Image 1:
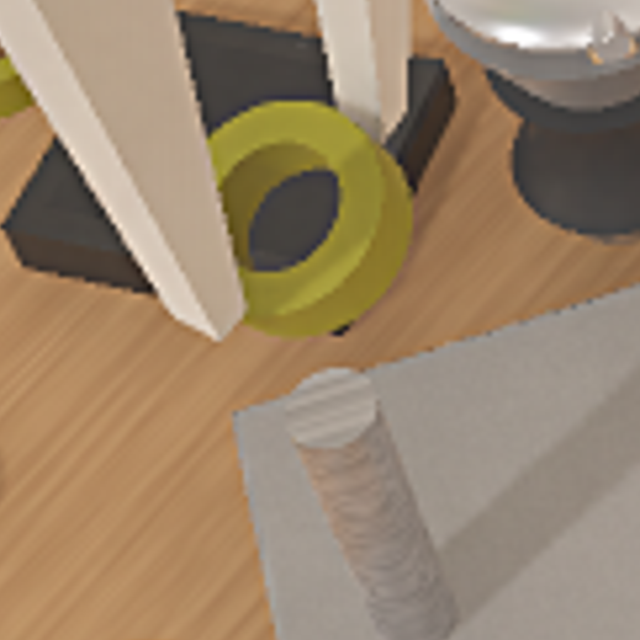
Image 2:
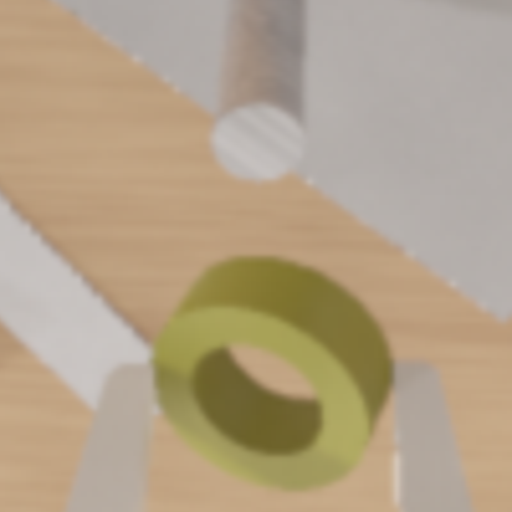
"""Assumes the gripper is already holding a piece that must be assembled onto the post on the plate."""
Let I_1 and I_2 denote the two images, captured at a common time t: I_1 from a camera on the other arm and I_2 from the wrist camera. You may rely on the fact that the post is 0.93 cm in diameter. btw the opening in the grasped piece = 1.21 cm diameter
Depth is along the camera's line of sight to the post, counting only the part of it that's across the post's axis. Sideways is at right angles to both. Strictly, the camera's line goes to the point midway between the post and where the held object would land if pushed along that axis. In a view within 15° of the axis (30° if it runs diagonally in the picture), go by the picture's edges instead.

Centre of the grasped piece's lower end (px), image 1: (310, 232)
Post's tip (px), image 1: (331, 408)
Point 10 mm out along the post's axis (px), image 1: (308, 352)
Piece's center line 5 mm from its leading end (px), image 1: (287, 214)
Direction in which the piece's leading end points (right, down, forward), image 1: [0.20, 0.37, 0.91]
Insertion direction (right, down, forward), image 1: [0.05, 0.64, 0.76]
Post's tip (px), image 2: (258, 143)
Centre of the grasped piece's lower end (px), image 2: (287, 344)
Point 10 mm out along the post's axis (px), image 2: (254, 204)
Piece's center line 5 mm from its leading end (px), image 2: (266, 382)
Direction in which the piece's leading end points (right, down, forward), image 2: [0.35, -0.47, 0.81]
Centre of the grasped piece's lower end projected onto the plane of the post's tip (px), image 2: (292, 162)
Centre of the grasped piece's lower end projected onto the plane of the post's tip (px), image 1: (370, 391)

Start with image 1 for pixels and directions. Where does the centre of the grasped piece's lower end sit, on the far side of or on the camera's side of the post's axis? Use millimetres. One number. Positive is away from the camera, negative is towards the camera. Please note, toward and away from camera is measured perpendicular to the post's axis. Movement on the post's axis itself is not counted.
0

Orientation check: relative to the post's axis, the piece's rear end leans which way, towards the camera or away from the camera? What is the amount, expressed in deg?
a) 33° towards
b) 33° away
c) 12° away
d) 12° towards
d

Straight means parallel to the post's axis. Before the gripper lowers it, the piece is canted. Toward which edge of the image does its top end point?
Left
